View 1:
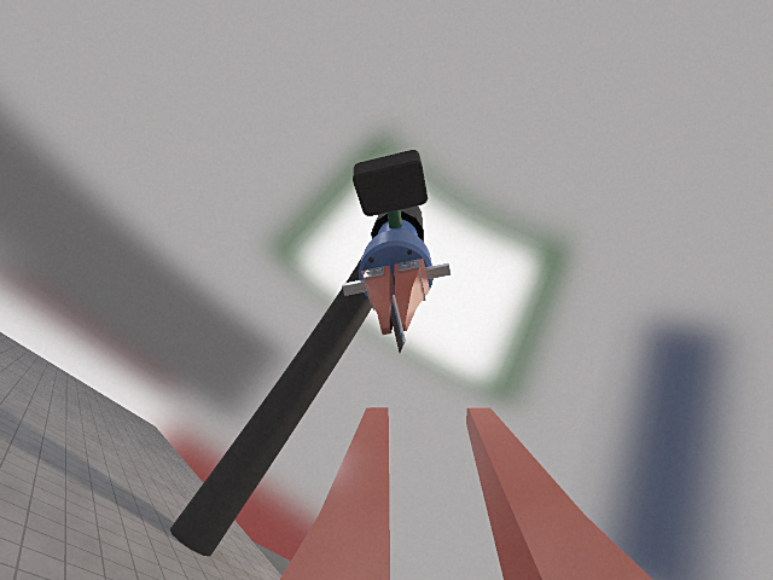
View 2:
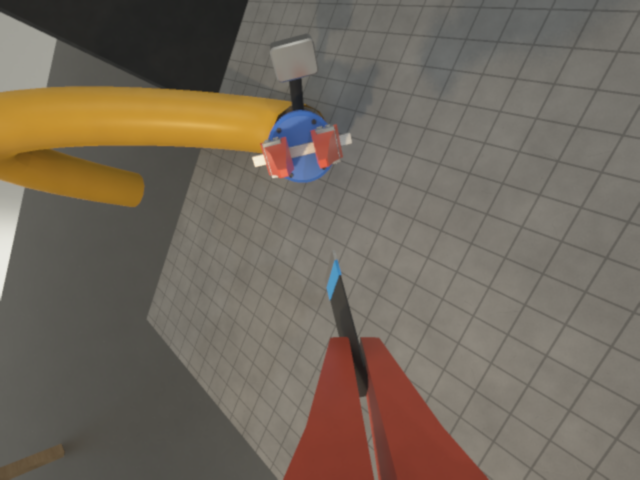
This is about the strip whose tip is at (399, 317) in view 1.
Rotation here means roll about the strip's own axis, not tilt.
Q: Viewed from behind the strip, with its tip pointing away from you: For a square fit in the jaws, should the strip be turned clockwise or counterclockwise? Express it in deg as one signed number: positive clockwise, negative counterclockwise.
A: -4.8
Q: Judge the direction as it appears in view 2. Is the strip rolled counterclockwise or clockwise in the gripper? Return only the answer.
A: Clockwise
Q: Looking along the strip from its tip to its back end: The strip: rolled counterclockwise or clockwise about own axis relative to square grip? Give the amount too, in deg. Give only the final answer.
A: Counterclockwise, 4.8 degrees
